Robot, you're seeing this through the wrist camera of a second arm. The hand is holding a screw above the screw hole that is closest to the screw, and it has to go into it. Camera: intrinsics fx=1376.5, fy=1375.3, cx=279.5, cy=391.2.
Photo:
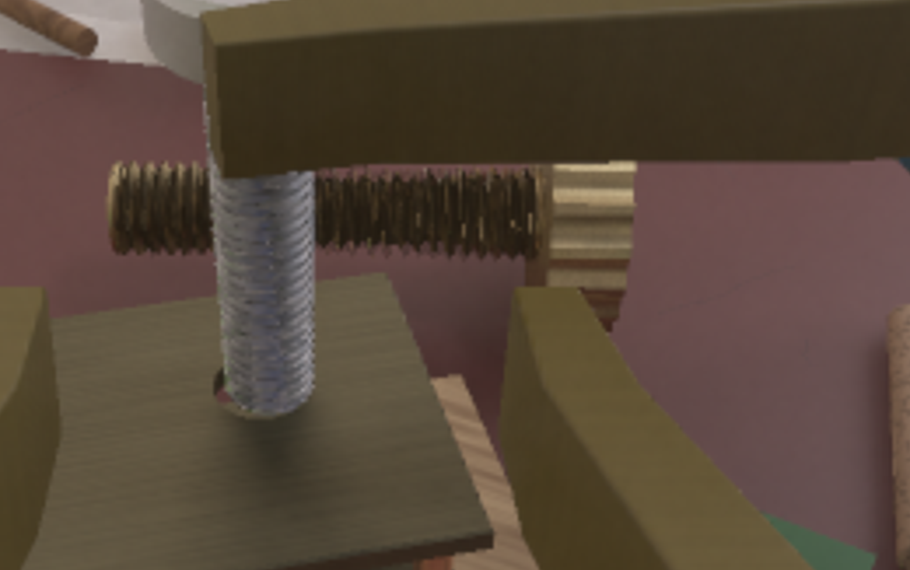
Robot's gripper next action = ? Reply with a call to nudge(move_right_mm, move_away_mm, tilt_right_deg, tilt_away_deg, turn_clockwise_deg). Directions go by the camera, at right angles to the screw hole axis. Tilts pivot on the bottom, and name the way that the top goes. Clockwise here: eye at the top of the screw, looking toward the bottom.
nudge(-1.0, 0.8, 0, 6, 0)

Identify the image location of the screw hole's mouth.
(262, 384)

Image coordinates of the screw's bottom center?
(269, 384)

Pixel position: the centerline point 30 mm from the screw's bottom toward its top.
(262, 210)

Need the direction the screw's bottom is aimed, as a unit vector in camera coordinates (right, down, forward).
[0.02, 0.67, 0.74]

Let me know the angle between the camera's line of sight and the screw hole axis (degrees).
48°

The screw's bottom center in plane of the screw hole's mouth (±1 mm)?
yes

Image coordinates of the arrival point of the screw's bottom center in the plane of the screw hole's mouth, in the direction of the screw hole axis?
(269, 388)
